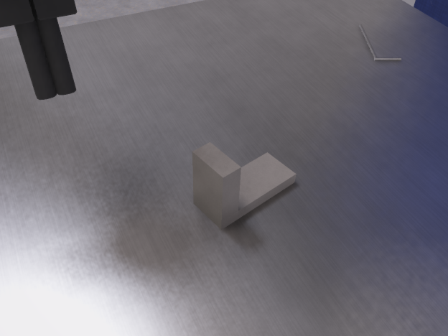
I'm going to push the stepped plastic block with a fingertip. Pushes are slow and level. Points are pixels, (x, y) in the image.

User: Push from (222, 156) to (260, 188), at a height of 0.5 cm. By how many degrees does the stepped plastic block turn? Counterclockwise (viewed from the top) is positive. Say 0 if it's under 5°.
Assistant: -51
